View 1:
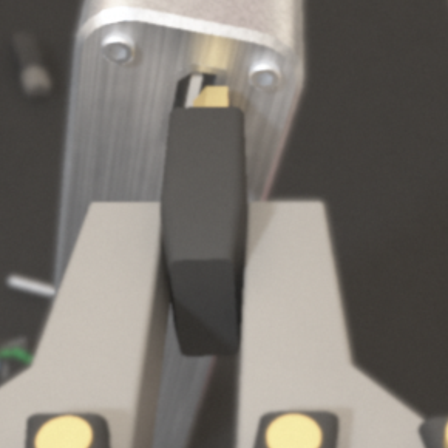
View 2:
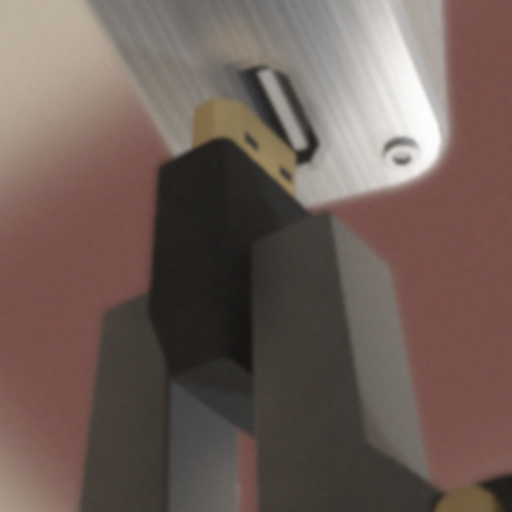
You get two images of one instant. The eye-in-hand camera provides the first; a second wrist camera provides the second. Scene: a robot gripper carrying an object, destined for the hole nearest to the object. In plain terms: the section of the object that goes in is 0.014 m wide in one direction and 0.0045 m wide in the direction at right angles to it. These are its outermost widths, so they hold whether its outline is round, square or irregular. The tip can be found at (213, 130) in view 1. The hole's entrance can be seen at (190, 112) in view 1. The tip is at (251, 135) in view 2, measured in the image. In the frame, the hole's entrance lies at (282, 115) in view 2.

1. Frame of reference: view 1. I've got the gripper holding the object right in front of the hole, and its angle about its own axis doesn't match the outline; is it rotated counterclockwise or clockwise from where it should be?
It's rotated 13° counterclockwise from where it should be.
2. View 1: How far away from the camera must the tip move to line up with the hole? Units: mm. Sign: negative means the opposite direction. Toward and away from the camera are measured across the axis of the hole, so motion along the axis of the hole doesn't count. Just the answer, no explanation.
-0.7
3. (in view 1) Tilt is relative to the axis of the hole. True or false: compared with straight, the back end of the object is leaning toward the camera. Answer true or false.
true
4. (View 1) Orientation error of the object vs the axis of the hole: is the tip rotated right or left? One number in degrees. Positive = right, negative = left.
-1
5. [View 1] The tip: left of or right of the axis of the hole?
right
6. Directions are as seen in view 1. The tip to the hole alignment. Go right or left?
left
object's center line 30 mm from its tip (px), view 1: (206, 292)
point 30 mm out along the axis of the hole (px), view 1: (173, 290)
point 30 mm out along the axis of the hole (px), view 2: (269, 333)
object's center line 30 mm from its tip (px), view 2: (247, 379)
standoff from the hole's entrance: 2.3 mm
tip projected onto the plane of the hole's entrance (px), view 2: (252, 121)
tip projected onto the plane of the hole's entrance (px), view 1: (213, 118)
